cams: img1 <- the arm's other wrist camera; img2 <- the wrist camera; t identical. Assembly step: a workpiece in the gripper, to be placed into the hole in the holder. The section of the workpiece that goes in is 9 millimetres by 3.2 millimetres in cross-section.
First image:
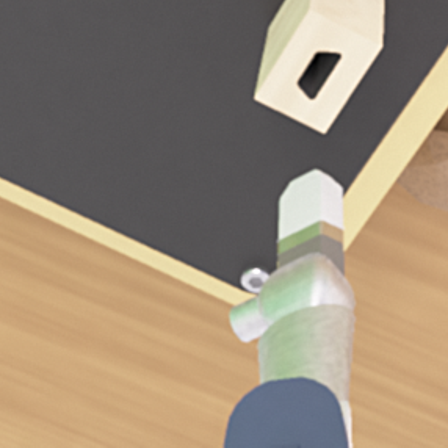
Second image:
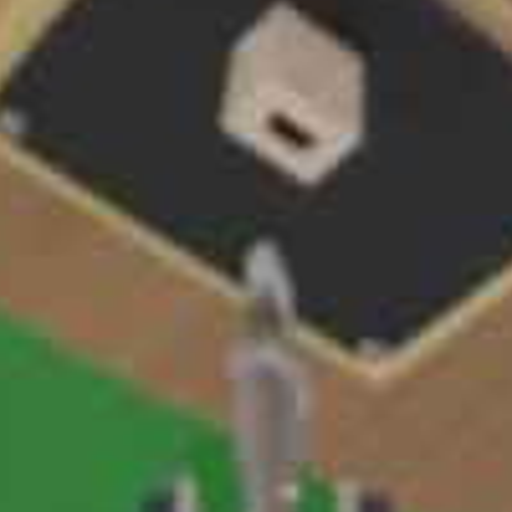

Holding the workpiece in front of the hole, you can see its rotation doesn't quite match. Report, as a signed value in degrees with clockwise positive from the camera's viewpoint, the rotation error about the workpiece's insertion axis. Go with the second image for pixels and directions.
+29 degrees
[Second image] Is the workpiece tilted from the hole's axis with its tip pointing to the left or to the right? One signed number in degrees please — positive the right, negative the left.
-4
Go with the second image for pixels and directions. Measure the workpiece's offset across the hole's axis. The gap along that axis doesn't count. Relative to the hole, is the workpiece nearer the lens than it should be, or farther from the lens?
Nearer
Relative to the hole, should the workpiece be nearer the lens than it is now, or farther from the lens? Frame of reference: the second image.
Farther
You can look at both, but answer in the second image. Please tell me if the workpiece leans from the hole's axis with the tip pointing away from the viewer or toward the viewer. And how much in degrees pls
4° away
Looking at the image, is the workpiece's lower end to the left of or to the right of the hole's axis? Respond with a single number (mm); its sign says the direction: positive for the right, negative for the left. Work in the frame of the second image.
-1
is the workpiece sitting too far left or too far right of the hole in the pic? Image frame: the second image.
too far left
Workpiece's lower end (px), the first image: (307, 181)
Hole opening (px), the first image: (317, 72)
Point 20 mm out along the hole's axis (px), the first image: (307, 147)
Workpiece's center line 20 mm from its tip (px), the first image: (306, 291)
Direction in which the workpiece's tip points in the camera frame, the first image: [0.01, -0.50, 0.87]
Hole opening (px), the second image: (290, 133)
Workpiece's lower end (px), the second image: (268, 256)
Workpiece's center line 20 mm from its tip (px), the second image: (267, 357)
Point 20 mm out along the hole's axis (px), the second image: (282, 216)
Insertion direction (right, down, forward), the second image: [0.09, -0.55, 0.83]
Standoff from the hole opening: 30 mm
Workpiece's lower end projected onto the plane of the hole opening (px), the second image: (282, 128)
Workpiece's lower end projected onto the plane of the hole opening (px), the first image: (321, 65)
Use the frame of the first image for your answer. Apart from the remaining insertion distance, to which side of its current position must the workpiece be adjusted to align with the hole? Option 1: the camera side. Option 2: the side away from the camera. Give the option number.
2
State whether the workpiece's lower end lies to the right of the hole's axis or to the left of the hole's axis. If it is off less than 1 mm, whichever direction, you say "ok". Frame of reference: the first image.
ok
